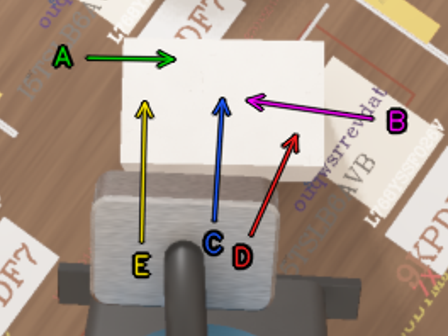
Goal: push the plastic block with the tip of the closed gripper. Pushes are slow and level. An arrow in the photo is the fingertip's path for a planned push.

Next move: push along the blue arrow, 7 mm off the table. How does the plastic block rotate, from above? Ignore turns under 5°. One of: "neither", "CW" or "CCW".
neither

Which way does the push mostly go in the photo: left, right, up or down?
up
